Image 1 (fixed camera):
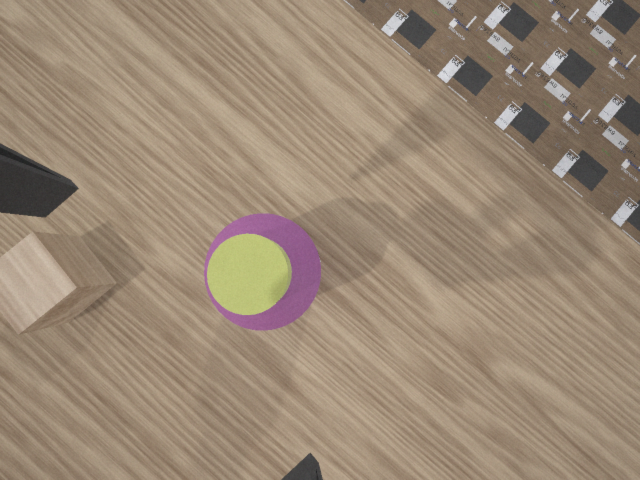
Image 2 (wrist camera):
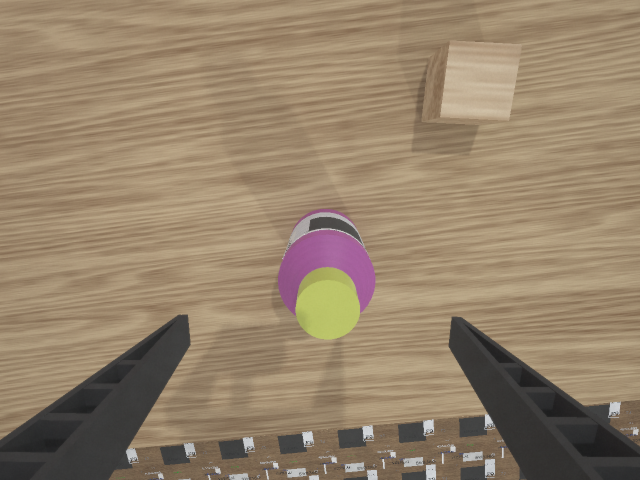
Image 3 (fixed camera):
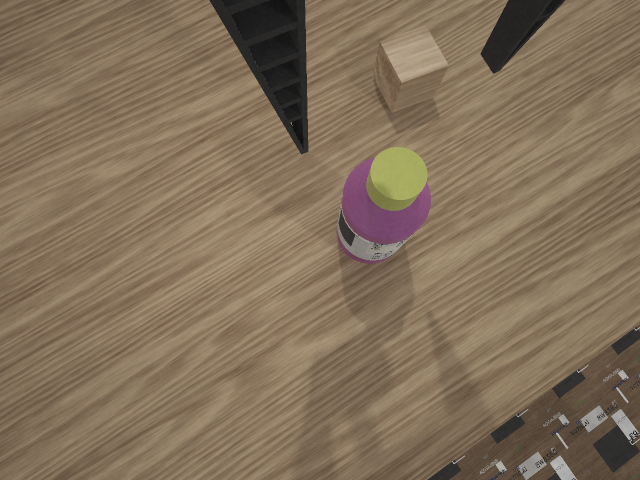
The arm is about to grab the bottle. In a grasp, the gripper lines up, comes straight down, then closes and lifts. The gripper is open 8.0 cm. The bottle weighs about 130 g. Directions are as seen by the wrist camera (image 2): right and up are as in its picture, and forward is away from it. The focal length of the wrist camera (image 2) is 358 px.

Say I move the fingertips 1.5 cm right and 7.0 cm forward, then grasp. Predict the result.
It's held firmly, and lifts cleanly.
